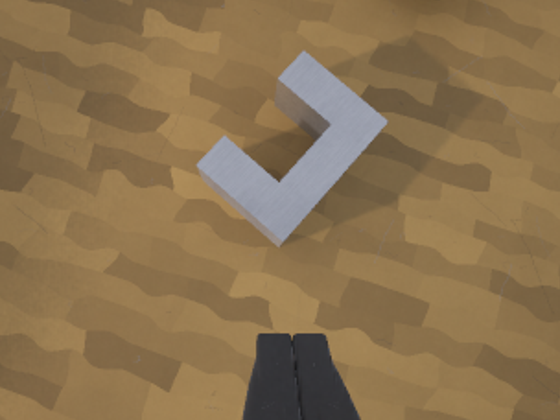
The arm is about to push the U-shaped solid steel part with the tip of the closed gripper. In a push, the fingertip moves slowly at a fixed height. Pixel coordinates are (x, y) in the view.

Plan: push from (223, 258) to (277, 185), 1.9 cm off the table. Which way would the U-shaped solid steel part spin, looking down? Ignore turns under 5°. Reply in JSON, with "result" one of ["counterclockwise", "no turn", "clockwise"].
{"result": "no turn"}
